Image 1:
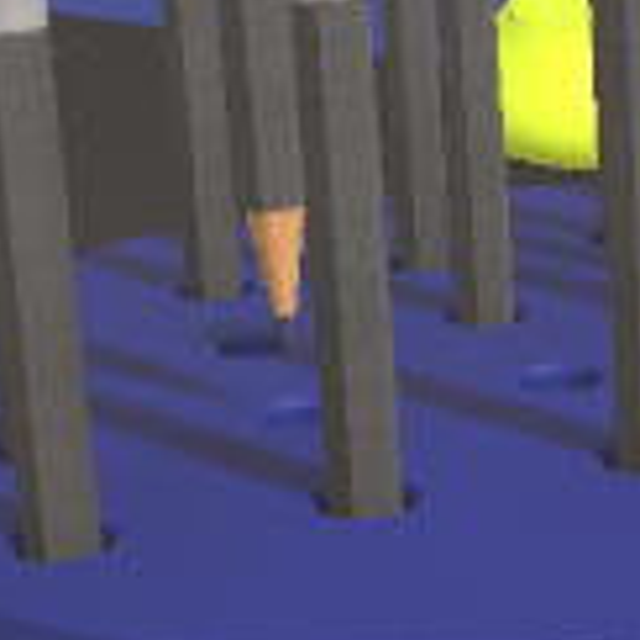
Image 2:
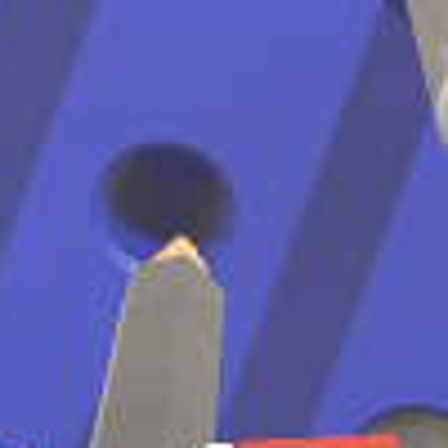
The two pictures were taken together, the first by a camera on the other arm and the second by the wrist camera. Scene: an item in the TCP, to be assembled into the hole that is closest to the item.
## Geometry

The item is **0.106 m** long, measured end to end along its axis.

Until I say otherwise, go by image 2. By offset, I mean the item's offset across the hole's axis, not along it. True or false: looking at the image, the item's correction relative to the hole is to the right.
False
